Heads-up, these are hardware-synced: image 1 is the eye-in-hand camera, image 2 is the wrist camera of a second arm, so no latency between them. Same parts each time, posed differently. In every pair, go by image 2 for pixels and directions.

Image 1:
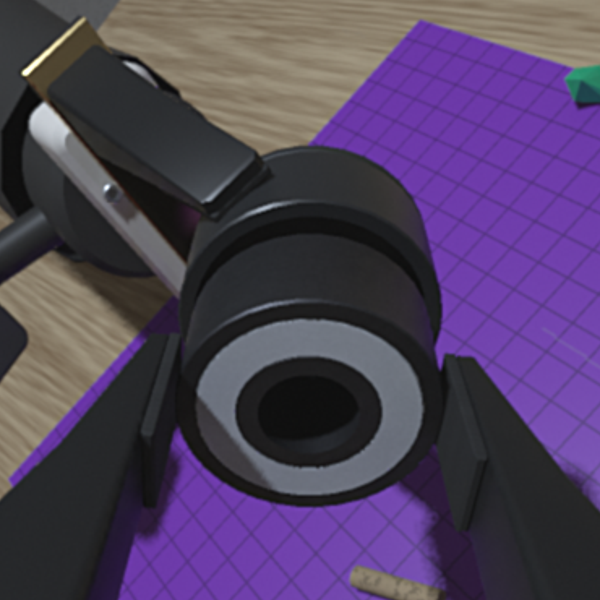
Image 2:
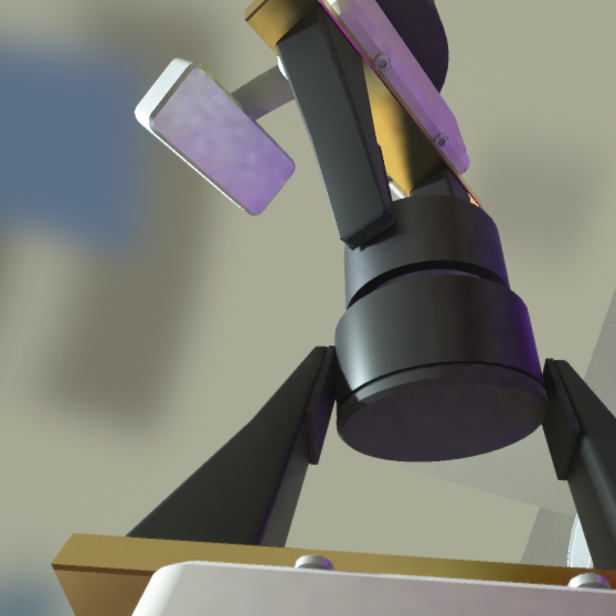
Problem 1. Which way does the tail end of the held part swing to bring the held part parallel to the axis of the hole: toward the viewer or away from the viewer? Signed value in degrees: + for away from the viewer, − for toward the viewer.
0
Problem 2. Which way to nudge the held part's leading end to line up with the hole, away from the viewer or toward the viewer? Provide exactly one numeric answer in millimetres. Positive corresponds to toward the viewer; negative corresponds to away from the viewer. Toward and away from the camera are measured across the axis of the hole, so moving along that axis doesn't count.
0.0
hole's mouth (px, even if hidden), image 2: (431, 334)
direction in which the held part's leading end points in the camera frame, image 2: [0.07, 0.89, -0.45]

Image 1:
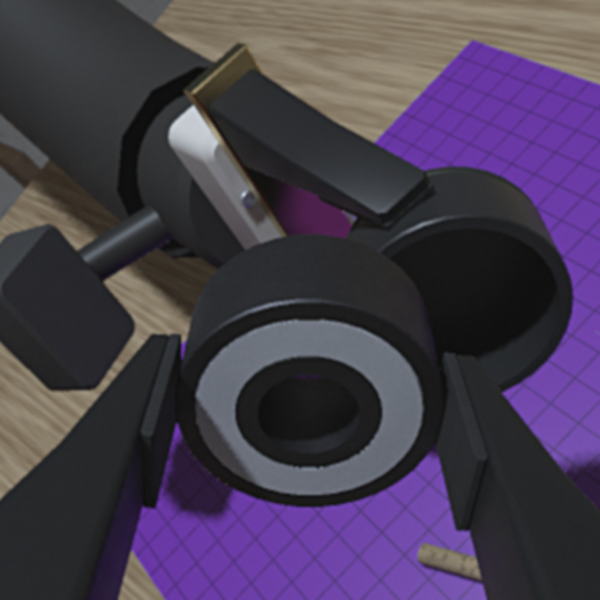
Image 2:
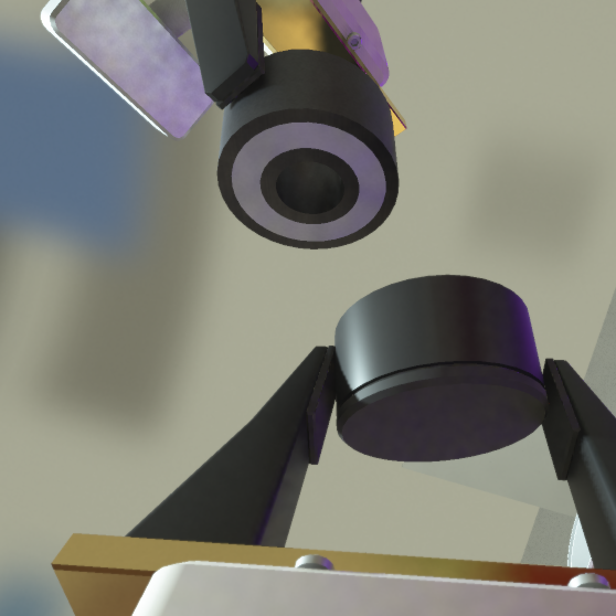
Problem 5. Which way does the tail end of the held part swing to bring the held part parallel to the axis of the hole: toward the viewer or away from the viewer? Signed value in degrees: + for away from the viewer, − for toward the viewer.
0
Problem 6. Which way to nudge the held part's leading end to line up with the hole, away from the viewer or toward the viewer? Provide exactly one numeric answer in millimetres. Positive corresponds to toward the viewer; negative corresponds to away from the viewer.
-21.3
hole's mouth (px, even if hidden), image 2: (431, 334)
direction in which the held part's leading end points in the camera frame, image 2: [0.07, 0.89, -0.45]

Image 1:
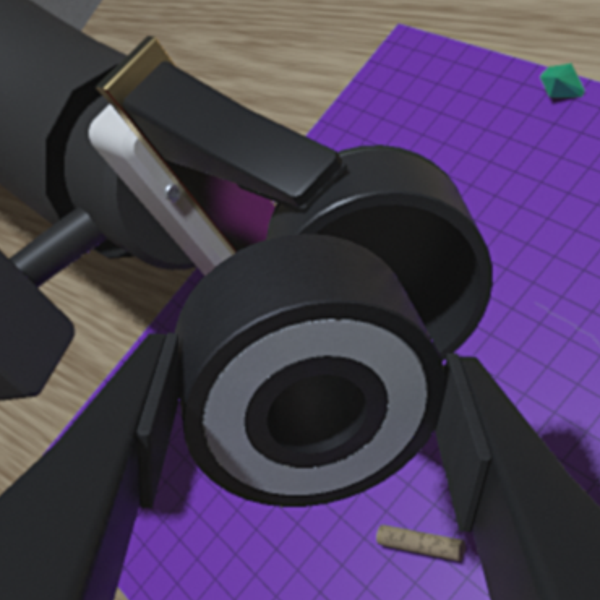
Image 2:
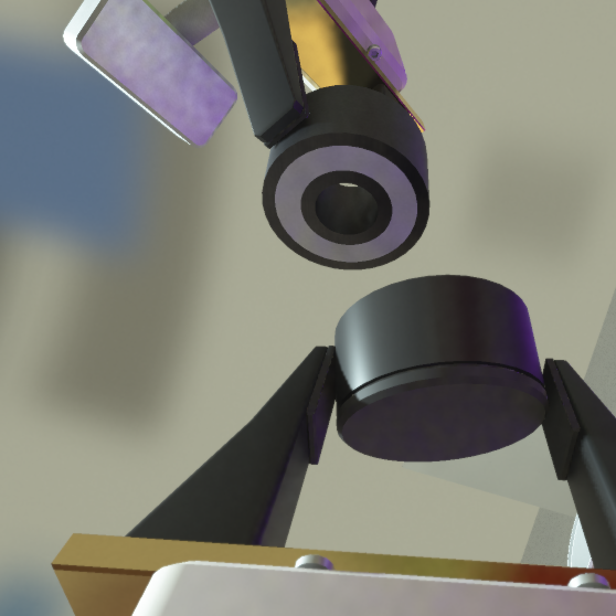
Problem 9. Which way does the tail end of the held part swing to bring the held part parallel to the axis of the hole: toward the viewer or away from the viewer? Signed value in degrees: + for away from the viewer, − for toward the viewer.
-6
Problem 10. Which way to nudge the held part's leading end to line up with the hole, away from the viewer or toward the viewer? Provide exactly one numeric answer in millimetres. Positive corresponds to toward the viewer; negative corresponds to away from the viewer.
-13.2
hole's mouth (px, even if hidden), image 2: (431, 334)
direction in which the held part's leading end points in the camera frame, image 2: [0.00, 0.84, -0.55]

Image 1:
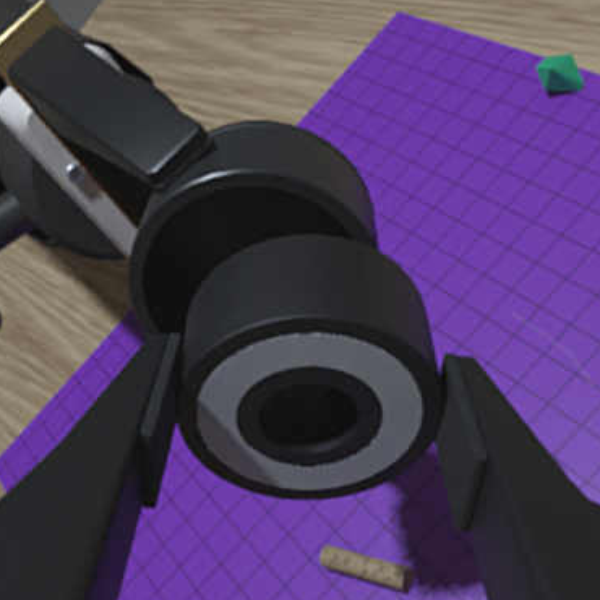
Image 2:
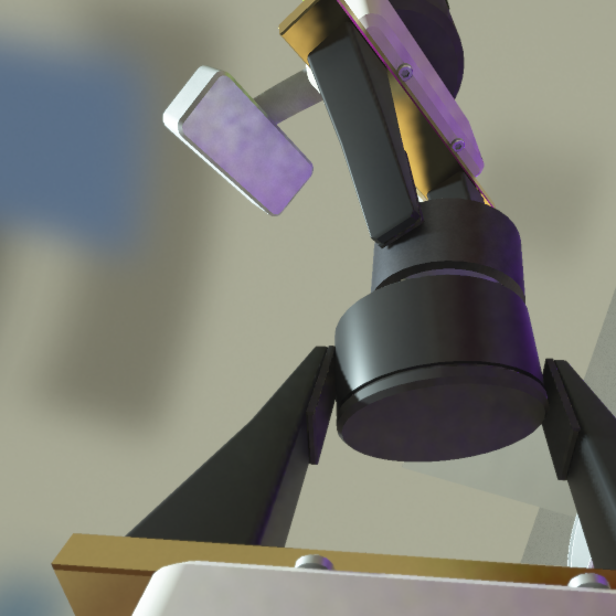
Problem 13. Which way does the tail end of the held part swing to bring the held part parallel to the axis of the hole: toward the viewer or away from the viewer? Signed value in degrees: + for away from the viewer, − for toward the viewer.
+1
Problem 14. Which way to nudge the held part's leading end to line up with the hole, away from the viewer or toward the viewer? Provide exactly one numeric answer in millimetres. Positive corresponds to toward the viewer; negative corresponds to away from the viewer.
+8.6
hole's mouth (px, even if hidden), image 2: (431, 334)
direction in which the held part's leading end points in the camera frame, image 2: [-0.04, 0.90, -0.43]
